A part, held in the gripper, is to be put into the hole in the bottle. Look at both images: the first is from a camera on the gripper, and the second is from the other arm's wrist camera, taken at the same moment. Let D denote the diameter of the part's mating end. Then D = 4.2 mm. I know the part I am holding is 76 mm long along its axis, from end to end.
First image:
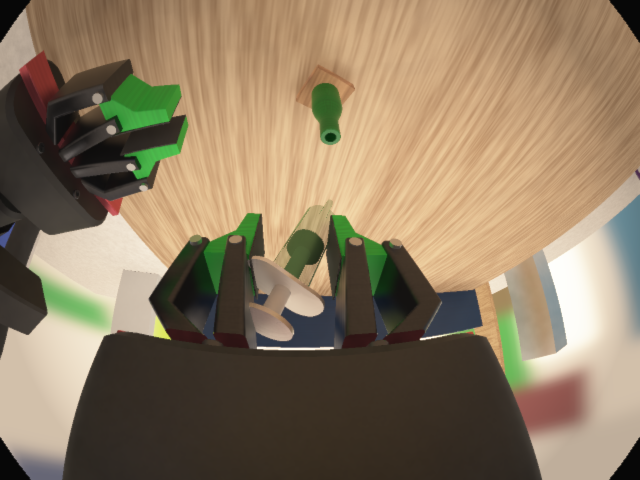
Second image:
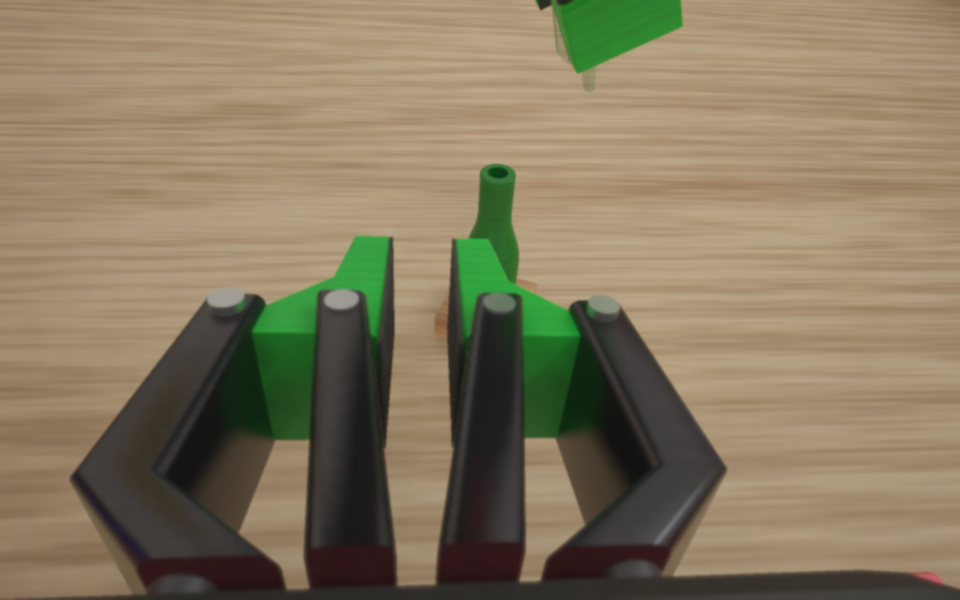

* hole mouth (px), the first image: (330, 137)
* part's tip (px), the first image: (330, 202)
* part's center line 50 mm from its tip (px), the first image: (294, 267)
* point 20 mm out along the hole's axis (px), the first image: (333, 161)
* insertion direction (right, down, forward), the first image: [-0.03, -0.87, 0.49]
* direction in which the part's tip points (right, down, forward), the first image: [0.31, -0.62, 0.72]
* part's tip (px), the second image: (589, 87)
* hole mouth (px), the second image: (498, 172)
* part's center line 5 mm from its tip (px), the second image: (589, 74)
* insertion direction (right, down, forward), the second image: [-0.05, 0.70, 0.71]
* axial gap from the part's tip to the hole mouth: 26 mm
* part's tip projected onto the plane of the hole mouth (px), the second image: (574, 167)
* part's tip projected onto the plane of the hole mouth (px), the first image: (327, 169)
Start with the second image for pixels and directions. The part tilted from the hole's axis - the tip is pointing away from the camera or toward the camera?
away
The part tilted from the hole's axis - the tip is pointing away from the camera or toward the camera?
away
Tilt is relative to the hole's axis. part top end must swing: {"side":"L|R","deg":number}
{"side":"R","deg":10}
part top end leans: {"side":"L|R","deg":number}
{"side":"L","deg":10}
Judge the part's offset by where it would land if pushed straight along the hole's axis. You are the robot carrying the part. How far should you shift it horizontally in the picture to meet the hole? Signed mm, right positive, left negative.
-23 mm
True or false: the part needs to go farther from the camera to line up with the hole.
False
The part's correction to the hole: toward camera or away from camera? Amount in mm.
Toward camera, 8 mm.
